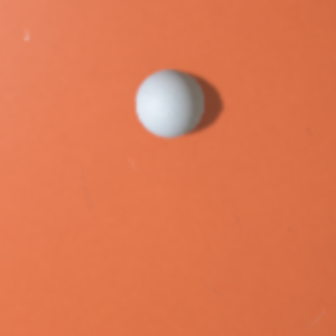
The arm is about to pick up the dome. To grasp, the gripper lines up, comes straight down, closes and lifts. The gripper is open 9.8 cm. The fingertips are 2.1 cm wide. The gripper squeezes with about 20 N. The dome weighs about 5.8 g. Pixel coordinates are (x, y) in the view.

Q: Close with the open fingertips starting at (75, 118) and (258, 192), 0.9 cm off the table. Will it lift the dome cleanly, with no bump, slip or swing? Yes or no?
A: No
